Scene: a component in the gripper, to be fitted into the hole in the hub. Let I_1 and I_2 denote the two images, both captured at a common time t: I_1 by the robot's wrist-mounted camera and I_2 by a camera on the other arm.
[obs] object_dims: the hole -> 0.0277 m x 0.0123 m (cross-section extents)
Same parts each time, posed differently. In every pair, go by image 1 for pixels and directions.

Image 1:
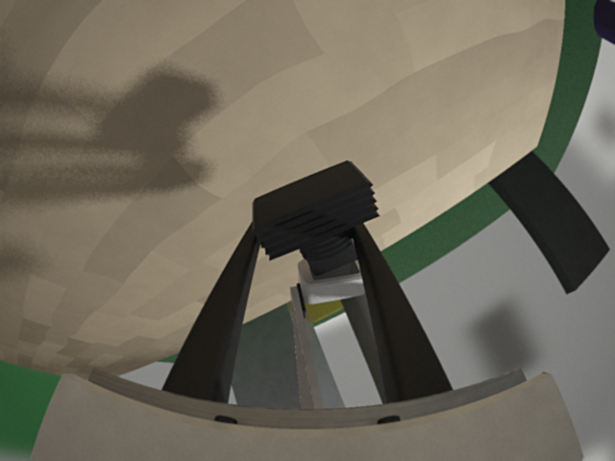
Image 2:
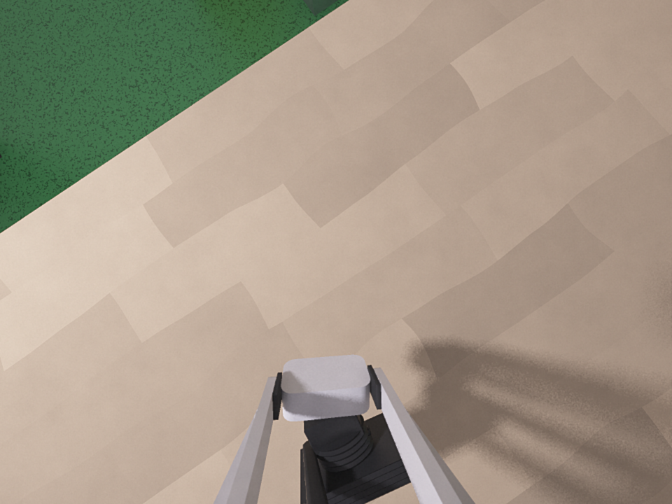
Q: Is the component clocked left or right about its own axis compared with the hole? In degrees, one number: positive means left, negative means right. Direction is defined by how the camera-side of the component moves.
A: 2
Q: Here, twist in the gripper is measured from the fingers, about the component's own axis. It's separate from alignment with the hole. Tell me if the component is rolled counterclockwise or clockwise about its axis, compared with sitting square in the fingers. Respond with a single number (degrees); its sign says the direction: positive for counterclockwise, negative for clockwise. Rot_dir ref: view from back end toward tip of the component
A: 11
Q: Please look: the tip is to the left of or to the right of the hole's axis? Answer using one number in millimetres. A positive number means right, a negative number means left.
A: 0
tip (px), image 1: x=334, y=262
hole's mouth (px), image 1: x=334, y=269

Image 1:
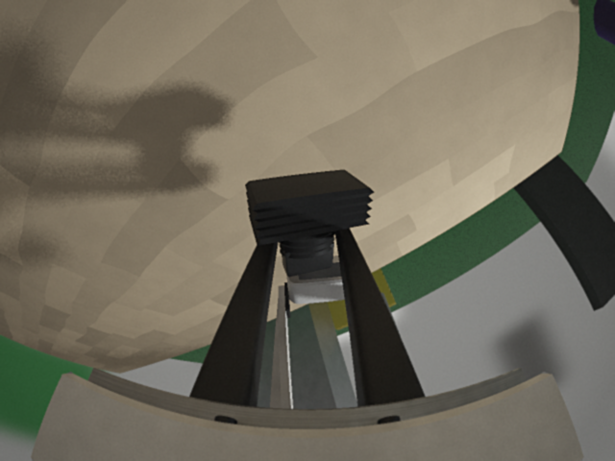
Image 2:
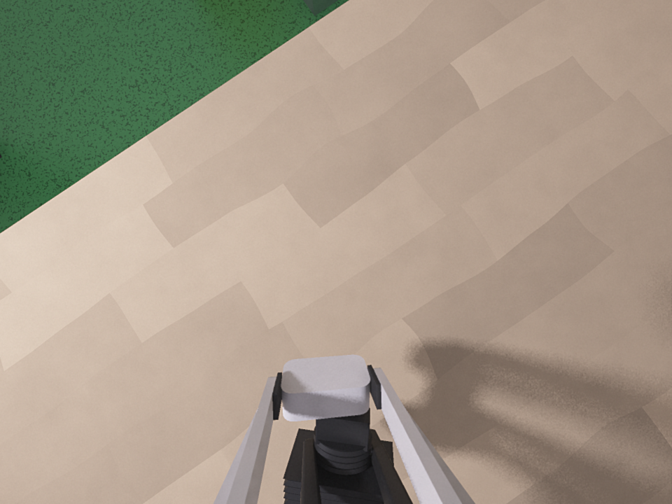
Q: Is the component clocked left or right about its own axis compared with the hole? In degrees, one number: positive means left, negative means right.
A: -14
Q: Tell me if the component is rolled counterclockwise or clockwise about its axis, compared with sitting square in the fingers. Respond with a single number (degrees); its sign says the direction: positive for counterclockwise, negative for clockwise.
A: 19
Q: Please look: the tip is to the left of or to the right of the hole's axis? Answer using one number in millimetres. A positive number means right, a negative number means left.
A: -8
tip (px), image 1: x=307, y=266
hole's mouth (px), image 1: x=322, y=270

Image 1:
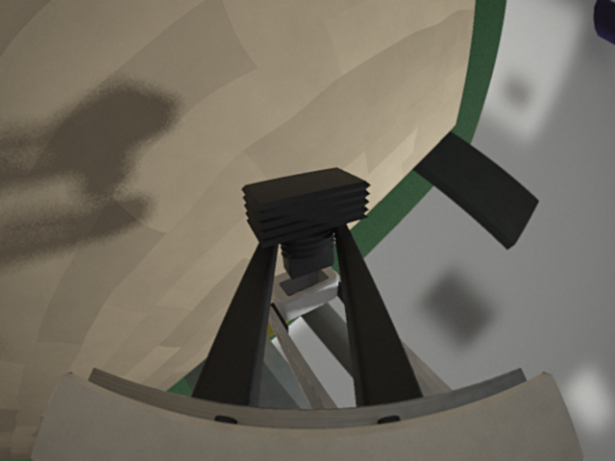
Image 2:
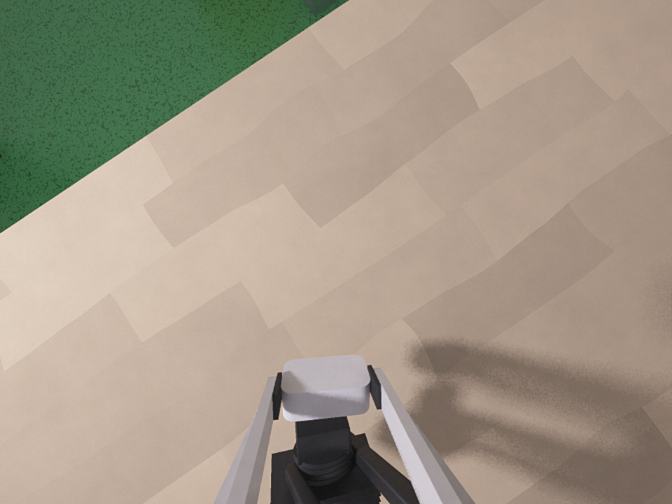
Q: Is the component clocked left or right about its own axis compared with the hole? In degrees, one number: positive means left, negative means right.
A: 6
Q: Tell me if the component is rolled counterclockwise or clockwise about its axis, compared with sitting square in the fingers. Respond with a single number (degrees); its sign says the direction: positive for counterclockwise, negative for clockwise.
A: 26
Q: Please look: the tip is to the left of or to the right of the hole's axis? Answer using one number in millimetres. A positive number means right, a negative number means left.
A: 3
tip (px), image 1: x=309, y=267
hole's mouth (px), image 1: x=304, y=280
